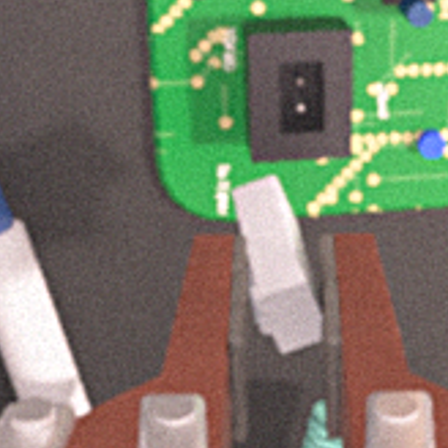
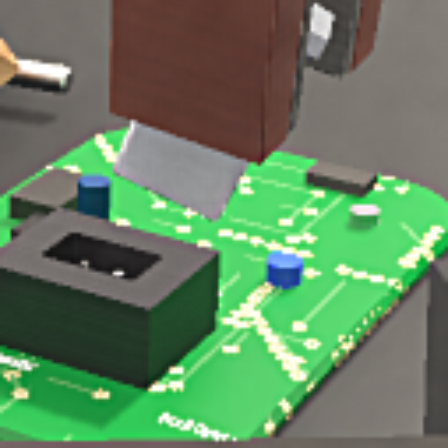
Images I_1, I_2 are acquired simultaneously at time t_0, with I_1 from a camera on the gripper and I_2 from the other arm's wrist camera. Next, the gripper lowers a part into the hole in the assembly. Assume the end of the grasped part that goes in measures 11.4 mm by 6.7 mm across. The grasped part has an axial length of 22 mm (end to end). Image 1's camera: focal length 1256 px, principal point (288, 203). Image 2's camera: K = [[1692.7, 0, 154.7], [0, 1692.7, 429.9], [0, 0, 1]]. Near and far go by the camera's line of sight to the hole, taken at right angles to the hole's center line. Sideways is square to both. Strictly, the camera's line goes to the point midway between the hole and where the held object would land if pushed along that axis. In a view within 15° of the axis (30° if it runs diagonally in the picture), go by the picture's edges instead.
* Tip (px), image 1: (264, 206)
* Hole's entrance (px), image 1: (302, 97)
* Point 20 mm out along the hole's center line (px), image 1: (323, 138)
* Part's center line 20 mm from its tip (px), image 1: (290, 308)
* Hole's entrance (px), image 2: (102, 255)
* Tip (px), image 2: (169, 183)
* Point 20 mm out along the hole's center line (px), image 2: (104, 78)
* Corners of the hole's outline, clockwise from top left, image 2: (38, 255), (72, 231), (165, 256), (133, 281)
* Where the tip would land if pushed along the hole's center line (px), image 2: (164, 312)
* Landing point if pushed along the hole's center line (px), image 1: (253, 173)
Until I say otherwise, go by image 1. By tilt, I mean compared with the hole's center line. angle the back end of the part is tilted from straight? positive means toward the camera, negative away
-23°
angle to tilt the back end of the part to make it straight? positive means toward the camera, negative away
+23°
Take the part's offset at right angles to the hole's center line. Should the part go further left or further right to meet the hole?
right
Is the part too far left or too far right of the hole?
left
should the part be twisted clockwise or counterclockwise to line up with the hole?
clockwise
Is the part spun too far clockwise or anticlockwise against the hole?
anticlockwise
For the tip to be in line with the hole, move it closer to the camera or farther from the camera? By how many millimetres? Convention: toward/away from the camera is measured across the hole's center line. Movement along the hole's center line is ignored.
Closer, 8.5 mm
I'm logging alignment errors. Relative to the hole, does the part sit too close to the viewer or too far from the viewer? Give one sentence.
It sits too far from the viewer.
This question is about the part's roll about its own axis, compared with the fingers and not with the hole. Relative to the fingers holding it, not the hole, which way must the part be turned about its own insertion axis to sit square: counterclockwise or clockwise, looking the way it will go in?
Clockwise
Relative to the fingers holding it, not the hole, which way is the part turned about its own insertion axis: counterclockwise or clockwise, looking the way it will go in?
Counterclockwise
